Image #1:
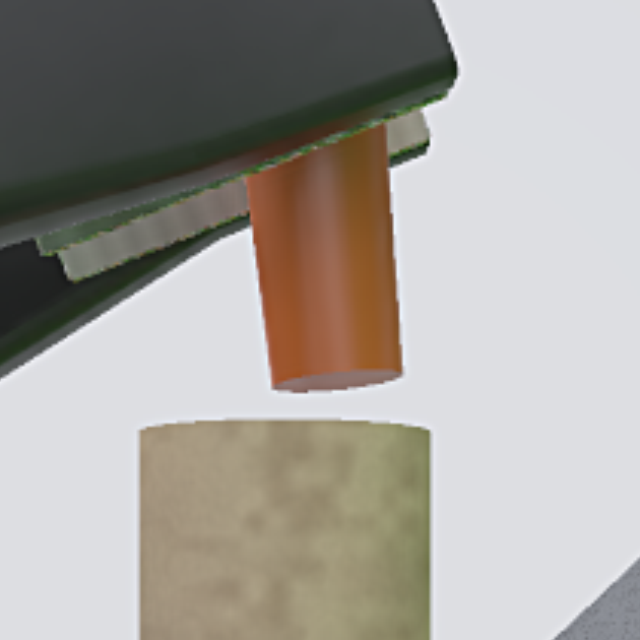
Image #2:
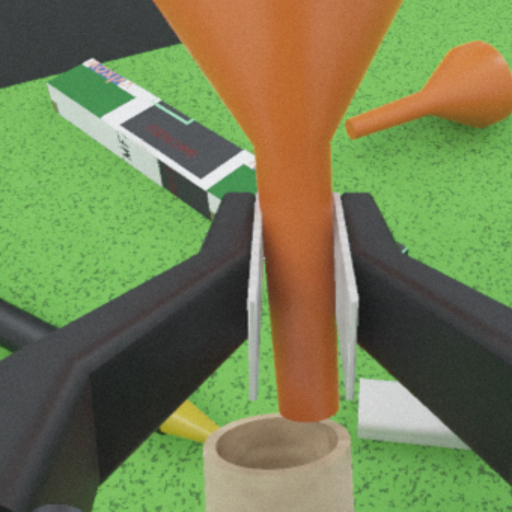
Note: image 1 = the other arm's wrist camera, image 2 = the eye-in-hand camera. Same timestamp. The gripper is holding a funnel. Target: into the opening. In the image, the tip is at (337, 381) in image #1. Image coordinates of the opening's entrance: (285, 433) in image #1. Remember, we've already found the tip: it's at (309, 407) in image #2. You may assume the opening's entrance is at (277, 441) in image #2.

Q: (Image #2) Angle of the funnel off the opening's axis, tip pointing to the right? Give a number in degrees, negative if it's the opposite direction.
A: 0.9
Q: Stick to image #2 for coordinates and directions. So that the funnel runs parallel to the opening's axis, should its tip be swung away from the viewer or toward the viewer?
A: toward
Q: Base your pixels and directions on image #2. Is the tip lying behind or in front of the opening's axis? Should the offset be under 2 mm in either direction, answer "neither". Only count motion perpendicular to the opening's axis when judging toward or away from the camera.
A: behind
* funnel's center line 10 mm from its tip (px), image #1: (323, 237)
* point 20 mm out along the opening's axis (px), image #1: (285, 155)
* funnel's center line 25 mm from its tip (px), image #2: (298, 239)
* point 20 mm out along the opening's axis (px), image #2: (270, 298)
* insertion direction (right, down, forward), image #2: [0.05, 1.00, -0.07]
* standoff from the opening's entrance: 3.1 mm
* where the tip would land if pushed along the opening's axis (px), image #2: (310, 428)
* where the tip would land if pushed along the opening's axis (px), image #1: (337, 426)
